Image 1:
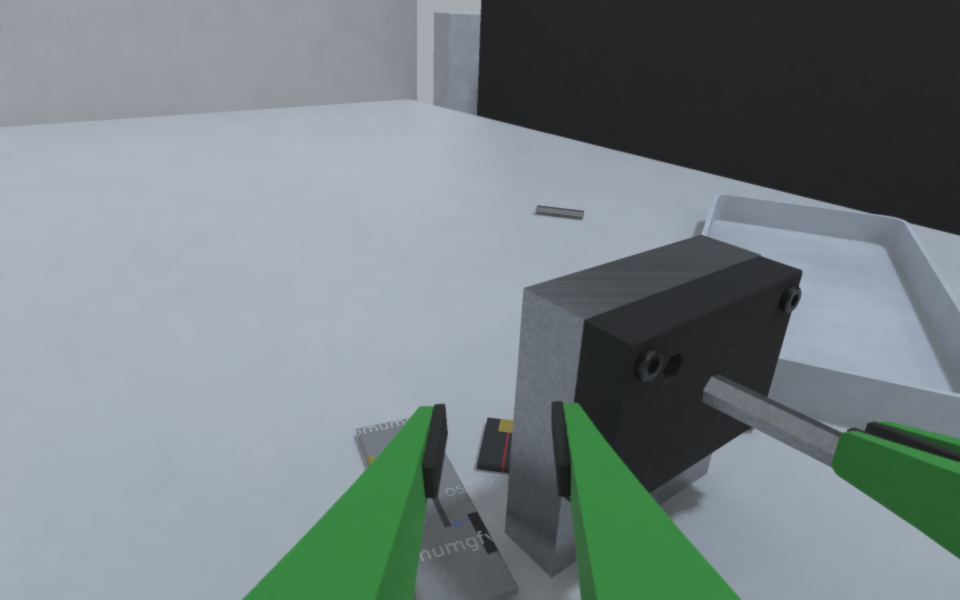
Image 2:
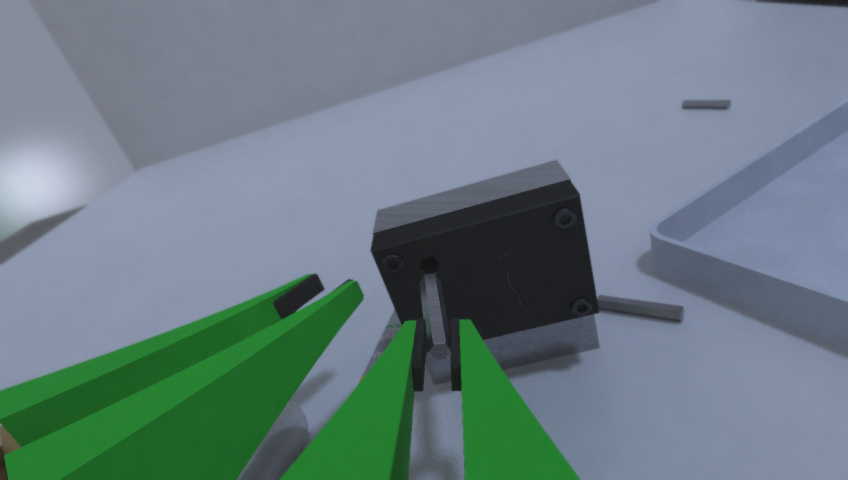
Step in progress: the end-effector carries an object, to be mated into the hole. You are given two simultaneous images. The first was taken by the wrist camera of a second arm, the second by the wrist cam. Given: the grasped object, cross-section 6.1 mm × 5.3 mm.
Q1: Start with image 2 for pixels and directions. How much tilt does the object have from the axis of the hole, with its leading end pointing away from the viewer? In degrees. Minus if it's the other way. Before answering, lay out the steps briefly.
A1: Leading end at (430, 281)
30 mm back along its center line: (439, 350)
If it were straight, that would be at (431, 352)
The difference has a component of 1.1 px toward the viewer
At about 3.28 px/mm, that's 1.1 / 3.28 = 0.3 mm
Its back end leans asin(0.3 / 30) = 1° that way, so its leading end points away from the viewer
Final answer: +1
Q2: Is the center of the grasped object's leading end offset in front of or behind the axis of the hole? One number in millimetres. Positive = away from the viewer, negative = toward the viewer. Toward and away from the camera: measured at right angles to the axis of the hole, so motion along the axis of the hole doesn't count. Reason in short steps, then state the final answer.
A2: Image 2: leading end at (430, 281), hole at (429, 266)
Image 1: leading end at (708, 387), hole at (673, 367)
Let g be the gap along the axis, d the offset away from image 2's camera, and s the offset to the right in image 2
s ≈ 0.0 mm
In image 2 it looks 4.4 mm out along the axis: 0.53 g + 0.85 d = 4.4
In image 1 it looks 7.3 mm out along the axis: 0.89 g + 0.13 d + 0.43 s = 7.3
Solving: g = 8.2 mm, d = 0.1 mm
Final answer: +0.1
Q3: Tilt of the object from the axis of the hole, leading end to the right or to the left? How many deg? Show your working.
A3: Leading end at (430, 281)
30 mm back along its center line: (439, 350)
If it were straight, that would be at (431, 352)
The difference has a component of 8.8 px to the right
At about 4.27 px/mm, that's 8.8 / 4.27 = 2.1 mm
Its back end leans asin(2.1 / 30) = 4° that way, so its leading end points to the left
Final answer: 4° left
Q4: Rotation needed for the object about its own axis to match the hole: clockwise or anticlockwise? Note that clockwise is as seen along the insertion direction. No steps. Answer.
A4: anticlockwise
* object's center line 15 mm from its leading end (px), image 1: (787, 425)
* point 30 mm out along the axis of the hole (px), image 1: (824, 447)
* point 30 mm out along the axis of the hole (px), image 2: (430, 329)
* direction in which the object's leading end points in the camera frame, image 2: [-0.07, -0.47, 0.88]
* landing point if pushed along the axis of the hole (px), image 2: (429, 266)
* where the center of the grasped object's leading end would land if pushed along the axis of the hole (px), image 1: (673, 368)
